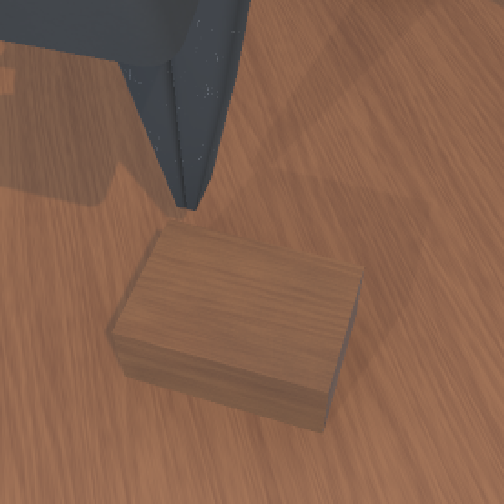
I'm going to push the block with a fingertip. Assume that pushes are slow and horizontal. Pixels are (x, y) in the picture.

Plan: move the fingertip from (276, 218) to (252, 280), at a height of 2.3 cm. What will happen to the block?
It slides along with almost no turn.
